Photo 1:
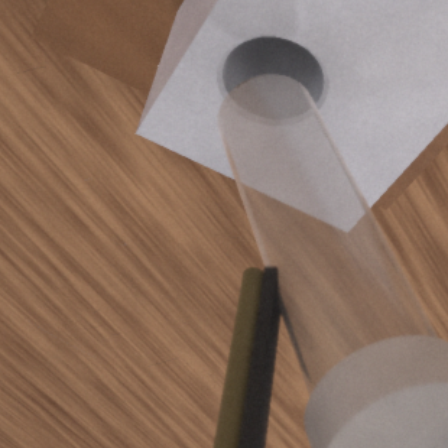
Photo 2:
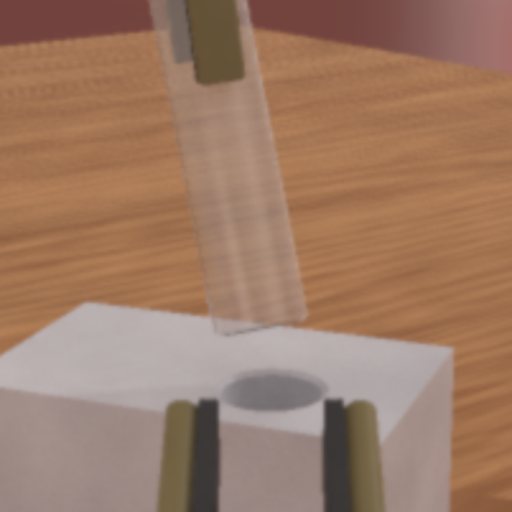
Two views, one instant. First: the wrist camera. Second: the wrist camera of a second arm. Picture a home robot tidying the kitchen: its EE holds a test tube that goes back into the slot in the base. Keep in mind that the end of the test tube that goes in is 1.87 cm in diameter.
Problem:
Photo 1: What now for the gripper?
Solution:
Swing the test tube's back end 17° to the left and 11° further from the camera, pivoting on its tip. Move the test tube 1.8 mm further from the camera. Then push it straight in.
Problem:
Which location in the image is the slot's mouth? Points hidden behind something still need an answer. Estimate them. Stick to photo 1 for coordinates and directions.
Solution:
(272, 82)
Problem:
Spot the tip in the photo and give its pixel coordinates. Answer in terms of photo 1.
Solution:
(265, 115)
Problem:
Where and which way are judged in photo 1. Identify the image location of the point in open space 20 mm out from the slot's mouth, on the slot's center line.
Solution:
(261, 146)
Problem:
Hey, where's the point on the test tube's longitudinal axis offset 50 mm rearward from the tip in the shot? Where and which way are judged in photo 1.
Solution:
(338, 283)
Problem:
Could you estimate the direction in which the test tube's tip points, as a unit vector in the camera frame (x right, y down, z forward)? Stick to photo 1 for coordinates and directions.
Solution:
[-0.31, -0.54, 0.78]
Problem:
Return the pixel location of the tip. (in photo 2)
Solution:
(261, 328)
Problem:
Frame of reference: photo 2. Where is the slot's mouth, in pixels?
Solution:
(271, 389)
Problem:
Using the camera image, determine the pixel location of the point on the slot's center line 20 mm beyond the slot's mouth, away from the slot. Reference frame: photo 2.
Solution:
(270, 294)
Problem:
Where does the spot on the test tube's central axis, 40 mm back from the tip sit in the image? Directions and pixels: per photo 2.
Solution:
(222, 128)
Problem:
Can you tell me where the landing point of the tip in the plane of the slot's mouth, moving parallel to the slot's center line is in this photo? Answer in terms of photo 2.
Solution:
(262, 389)
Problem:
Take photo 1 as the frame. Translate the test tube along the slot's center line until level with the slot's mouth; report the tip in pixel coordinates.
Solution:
(272, 75)
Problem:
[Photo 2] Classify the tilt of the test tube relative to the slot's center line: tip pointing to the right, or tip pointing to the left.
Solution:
Right
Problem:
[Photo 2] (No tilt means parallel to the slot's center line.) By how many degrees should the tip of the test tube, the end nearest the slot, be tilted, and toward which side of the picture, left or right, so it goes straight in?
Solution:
10° to the left
